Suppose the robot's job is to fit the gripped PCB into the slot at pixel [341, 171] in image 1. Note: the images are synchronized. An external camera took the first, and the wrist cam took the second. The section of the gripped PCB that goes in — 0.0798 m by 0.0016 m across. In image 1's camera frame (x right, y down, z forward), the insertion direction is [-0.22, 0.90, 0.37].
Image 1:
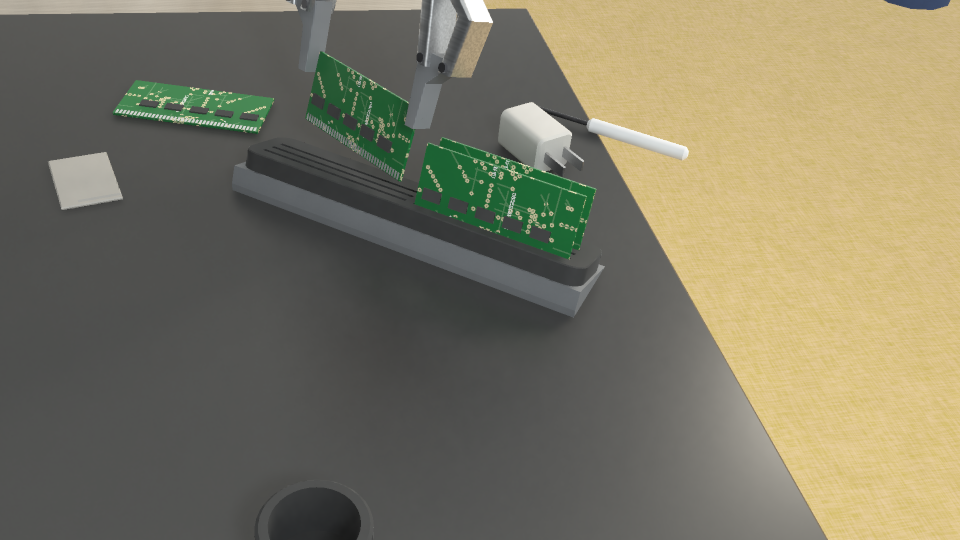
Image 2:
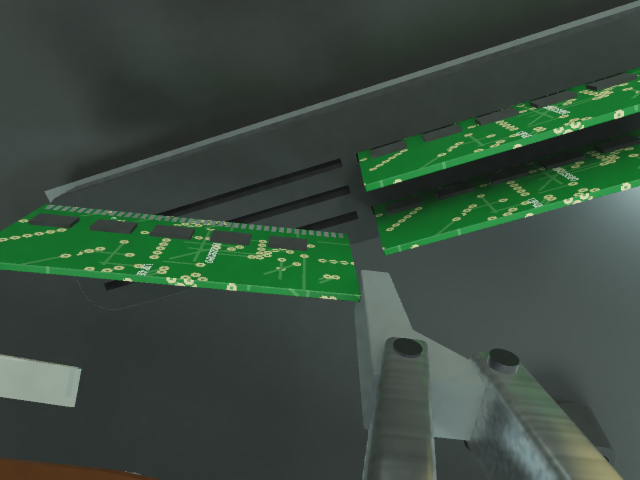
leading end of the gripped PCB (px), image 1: (351, 148)
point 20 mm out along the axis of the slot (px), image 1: (348, 133)
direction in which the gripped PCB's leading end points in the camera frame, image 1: [-0.27, 0.88, 0.38]
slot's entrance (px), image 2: (216, 228)
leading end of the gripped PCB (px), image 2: (199, 221)
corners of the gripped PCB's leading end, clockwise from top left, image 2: (53, 204), (340, 232), (339, 238), (53, 210)
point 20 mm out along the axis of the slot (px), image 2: (199, 256)
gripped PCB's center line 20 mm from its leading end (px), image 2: (182, 249)
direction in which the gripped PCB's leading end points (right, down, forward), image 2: [-0.03, -0.36, 0.93]
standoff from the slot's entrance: 11 mm
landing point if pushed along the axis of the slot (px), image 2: (208, 209)
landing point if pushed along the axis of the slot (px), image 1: (347, 168)
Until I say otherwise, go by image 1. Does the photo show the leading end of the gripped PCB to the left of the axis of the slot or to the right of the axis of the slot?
right
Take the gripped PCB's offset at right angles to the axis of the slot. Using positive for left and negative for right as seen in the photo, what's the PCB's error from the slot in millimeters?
-3 mm
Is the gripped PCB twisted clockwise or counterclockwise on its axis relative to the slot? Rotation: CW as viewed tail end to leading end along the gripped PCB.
clockwise
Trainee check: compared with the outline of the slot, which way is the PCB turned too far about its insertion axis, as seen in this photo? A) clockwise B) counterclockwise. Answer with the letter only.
A
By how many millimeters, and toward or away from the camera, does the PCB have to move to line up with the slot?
6 mm toward the camera.
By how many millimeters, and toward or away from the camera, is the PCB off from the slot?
6 mm away from the camera.
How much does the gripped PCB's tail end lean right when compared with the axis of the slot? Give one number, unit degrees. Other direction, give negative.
3
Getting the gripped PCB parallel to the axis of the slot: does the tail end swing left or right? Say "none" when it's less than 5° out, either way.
none
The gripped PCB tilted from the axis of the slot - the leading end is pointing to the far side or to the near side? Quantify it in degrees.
1° to the far side
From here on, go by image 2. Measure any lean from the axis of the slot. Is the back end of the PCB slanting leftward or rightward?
It slants rightward.
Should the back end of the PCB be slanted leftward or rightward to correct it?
It should be slanted leftward.
